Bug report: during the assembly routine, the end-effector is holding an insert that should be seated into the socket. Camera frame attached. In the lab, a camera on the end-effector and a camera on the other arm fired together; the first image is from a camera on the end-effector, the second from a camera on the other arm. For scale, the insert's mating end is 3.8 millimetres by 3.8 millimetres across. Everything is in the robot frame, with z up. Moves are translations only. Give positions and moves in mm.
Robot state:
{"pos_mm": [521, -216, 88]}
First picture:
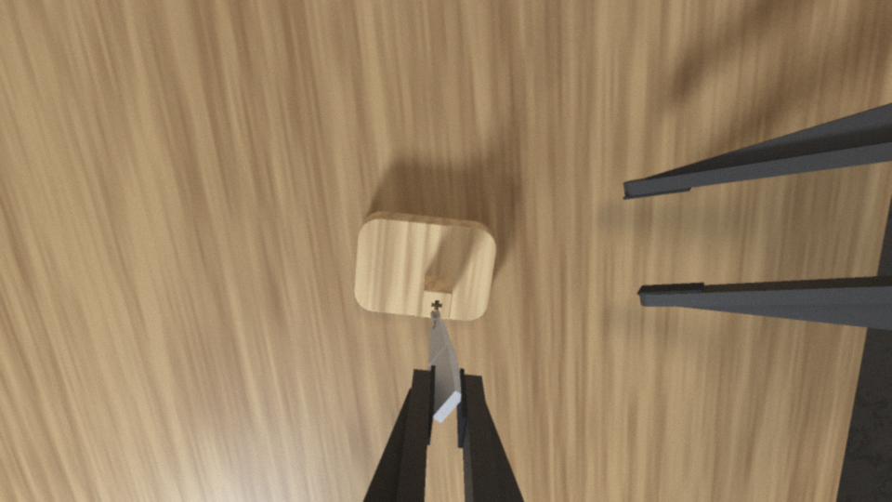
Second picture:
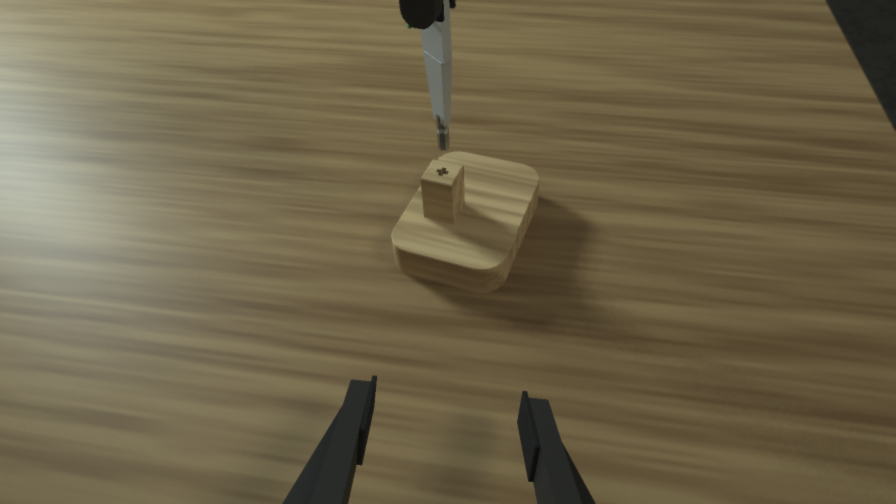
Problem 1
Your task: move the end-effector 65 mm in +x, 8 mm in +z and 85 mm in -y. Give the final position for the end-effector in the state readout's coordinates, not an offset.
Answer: [586, -301, 96]
